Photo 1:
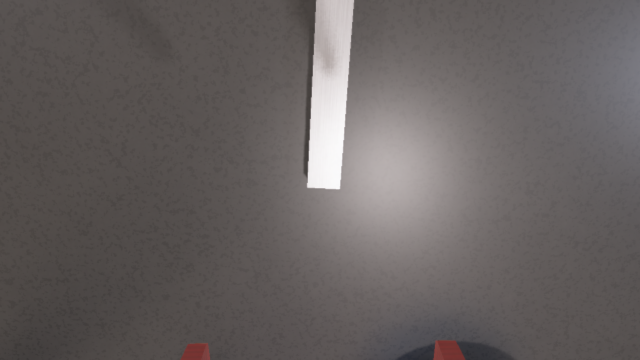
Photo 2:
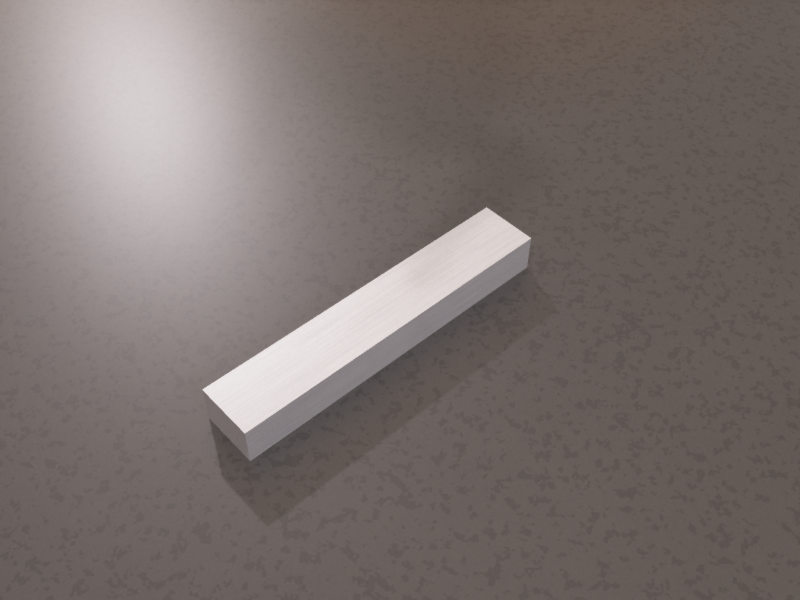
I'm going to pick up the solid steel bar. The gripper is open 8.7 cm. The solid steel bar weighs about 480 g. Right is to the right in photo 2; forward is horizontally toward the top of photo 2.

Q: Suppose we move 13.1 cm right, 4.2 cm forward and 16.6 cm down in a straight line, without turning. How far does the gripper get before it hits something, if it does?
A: All the way
